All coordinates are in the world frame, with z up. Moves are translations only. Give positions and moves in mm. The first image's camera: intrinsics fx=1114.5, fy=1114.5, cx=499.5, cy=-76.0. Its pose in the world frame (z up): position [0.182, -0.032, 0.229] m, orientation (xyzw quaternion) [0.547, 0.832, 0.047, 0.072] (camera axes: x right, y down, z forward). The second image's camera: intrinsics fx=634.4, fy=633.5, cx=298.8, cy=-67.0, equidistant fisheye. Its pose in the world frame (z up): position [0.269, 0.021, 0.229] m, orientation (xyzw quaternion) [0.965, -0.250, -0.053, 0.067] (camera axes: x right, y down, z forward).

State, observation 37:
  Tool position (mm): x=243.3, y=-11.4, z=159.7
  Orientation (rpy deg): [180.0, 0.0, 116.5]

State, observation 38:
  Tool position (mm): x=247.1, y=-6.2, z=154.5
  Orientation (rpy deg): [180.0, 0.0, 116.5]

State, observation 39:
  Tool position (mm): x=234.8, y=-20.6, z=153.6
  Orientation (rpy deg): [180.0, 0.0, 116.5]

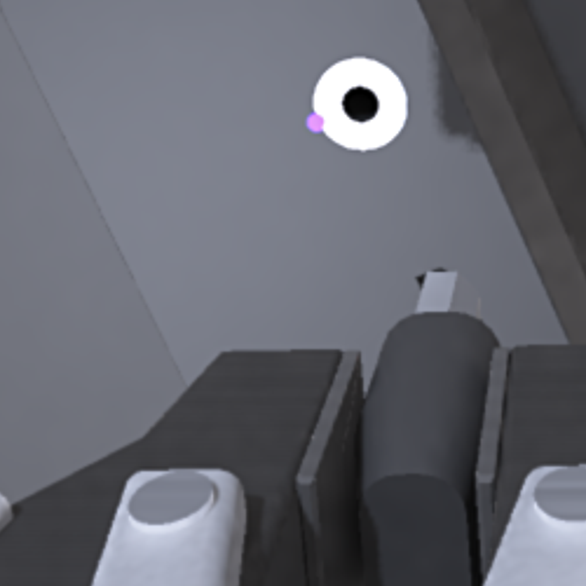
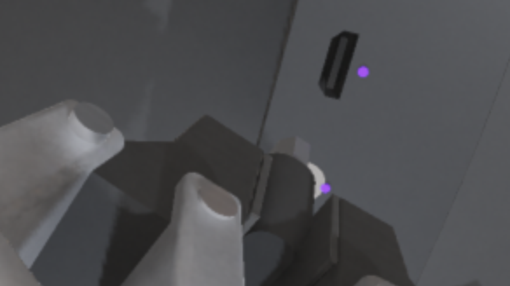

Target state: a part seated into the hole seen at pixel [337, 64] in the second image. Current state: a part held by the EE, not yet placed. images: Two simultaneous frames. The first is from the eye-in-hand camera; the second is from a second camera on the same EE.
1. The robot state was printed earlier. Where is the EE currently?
x=234.8, y=-20.6, z=153.6
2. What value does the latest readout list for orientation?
[180.0, 0.0, 116.5]
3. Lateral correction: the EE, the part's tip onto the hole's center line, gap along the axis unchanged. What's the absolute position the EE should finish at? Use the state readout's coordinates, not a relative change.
x=247.4, y=-17.9, z=153.6
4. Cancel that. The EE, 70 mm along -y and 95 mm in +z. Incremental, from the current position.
x=0.0, y=-70.0, z=95.0
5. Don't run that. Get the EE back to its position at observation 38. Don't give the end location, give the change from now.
x=12.3, y=14.4, z=0.9
